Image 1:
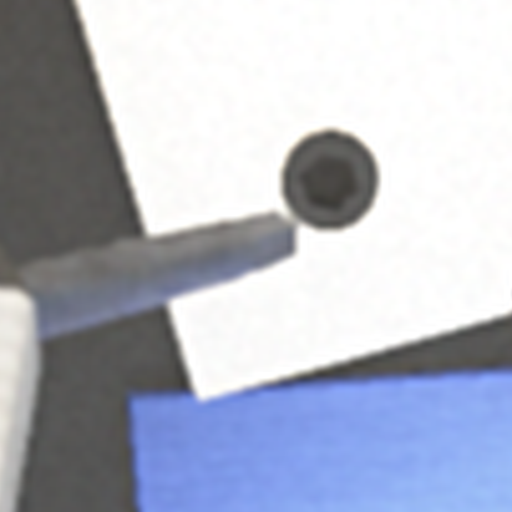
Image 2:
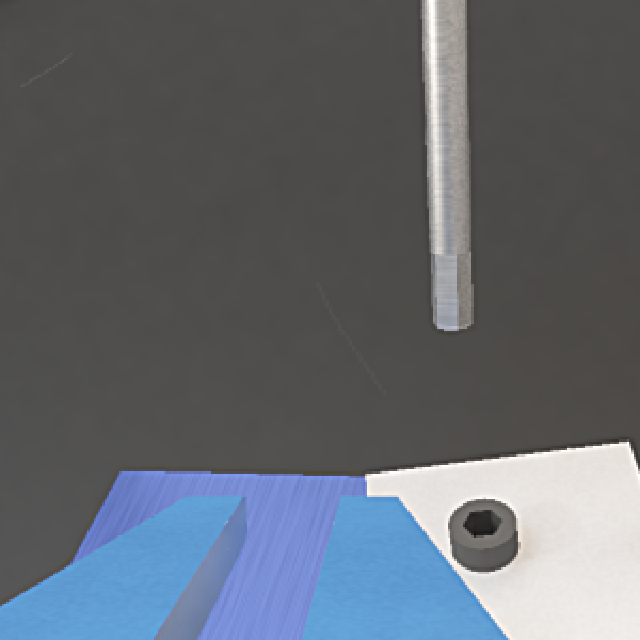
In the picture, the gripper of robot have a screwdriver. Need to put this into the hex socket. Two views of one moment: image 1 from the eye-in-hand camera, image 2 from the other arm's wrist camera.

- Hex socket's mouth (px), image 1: [329, 182]
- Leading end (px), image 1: [275, 238]
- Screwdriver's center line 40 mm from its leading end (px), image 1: [55, 295]
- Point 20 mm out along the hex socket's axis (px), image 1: [324, 200]
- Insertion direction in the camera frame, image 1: [0.01, -0.11, 0.99]
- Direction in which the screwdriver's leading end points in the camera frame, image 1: [0.37, -0.11, 0.92]
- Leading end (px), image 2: [452, 325]
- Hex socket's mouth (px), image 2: [482, 523]
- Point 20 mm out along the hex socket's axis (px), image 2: [471, 423]
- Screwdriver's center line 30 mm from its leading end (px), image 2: [446, 88]
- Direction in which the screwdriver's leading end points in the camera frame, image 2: [0.04, 0.94, 0.34]
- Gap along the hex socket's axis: 33.9 mm
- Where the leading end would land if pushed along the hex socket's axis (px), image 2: [473, 504]
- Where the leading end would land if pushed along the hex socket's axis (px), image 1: [291, 203]
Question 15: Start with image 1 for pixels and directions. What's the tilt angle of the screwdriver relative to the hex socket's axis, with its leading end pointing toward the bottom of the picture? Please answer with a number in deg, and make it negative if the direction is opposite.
0
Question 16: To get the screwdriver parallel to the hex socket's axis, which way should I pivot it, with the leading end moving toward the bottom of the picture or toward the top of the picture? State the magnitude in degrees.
0°
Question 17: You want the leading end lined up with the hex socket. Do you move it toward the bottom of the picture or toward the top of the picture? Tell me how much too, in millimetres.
Up, 2.1 mm
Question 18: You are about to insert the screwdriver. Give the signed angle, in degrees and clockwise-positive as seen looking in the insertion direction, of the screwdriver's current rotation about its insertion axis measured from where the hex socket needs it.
+19°
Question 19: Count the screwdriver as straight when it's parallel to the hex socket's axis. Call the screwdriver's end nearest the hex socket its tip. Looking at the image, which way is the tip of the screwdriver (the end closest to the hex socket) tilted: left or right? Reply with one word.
right
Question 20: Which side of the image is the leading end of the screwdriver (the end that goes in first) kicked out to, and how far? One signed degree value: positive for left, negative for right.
-21°
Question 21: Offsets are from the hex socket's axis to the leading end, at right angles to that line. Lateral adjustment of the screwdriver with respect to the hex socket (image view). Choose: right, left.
Right
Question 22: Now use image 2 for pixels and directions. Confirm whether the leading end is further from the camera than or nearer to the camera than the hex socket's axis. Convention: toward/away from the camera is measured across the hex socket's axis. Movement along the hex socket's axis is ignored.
Further
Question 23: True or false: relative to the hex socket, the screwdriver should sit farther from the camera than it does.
False
